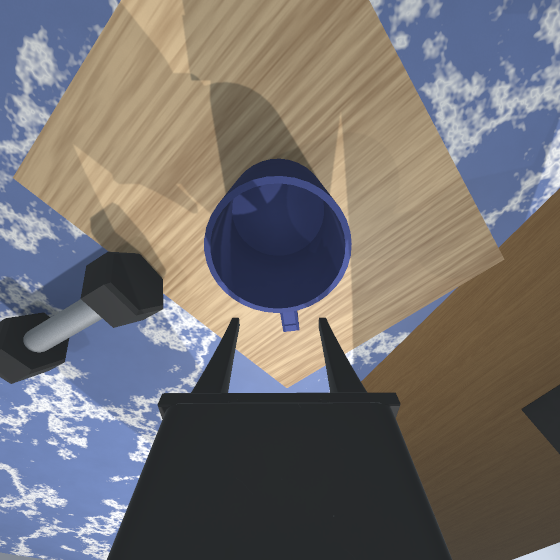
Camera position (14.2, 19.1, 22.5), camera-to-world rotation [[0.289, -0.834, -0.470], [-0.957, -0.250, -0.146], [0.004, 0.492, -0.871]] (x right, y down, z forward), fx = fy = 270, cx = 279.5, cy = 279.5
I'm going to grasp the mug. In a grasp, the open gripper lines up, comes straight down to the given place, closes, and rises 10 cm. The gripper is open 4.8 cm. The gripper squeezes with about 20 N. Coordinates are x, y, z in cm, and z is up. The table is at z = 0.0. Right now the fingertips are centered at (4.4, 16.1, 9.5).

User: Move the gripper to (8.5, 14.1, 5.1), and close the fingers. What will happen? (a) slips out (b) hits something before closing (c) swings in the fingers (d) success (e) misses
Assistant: d

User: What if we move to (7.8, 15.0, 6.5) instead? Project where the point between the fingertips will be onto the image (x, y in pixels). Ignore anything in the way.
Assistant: (310, 256)

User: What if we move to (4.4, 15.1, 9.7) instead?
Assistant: (294, 328)
